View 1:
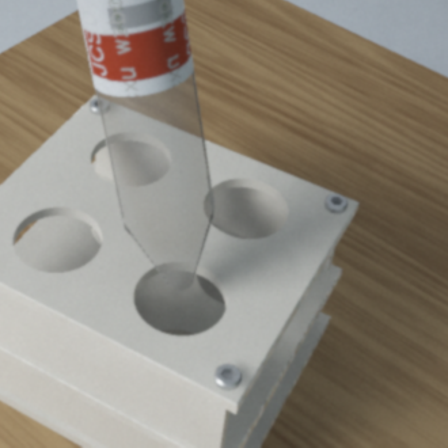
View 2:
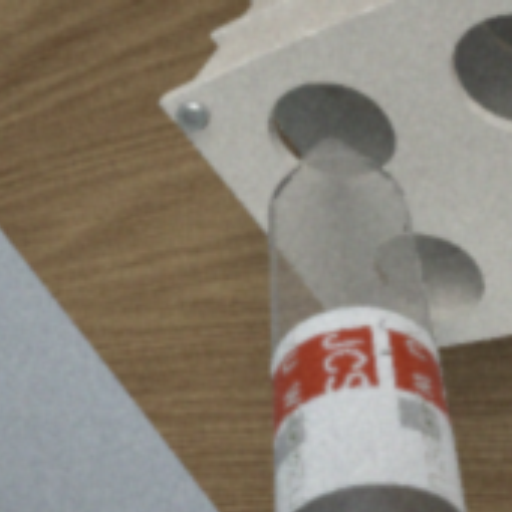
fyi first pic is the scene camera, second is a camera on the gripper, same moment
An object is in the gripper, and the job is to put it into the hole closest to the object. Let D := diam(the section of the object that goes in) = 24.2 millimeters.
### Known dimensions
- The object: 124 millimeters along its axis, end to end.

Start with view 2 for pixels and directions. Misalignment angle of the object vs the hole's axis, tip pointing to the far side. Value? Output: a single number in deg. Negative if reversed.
10
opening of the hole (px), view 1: (180, 297)
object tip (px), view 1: (181, 283)
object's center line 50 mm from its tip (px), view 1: (151, 116)
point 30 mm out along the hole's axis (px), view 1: (187, 220)
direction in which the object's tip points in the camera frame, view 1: [0.15, 0.89, 0.43]
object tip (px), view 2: (330, 150)
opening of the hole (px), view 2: (331, 135)
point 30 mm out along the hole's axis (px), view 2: (286, 226)
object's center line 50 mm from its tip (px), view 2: (349, 317)
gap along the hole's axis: 5 mm
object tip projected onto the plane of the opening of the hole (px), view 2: (336, 138)
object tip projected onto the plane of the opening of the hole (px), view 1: (180, 294)
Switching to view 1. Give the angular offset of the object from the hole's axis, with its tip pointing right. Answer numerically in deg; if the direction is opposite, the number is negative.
12
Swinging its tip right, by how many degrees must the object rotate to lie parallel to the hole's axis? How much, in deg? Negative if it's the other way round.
-12
